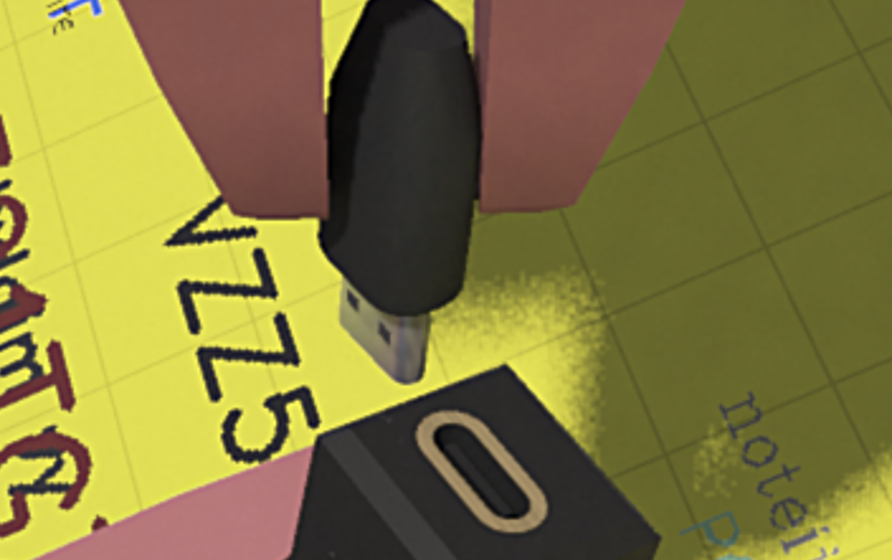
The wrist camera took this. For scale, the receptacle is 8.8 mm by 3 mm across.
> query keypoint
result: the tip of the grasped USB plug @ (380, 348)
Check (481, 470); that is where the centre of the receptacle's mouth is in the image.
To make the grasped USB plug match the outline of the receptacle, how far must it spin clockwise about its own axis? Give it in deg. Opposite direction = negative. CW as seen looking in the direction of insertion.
0
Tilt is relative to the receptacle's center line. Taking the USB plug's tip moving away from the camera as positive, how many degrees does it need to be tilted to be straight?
2°
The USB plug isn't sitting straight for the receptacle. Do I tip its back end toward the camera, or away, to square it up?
Toward
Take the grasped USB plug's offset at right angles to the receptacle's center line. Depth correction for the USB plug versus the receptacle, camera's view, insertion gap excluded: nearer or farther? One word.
nearer
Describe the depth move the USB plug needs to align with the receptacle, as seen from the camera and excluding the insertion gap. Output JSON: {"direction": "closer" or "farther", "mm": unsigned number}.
{"direction": "closer", "mm": 7.8}
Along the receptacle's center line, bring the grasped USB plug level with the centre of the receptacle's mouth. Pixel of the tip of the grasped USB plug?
(378, 355)
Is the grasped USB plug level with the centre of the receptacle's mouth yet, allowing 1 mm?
yes
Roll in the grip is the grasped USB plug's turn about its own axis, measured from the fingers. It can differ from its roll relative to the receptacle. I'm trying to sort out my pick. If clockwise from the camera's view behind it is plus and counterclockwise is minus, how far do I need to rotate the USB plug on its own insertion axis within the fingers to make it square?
32°
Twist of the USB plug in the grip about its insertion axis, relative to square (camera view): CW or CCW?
CCW
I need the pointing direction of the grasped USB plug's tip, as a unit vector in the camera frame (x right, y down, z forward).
[-0.09, 0.70, 0.71]
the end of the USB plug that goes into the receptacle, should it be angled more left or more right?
left
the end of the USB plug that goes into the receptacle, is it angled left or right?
right
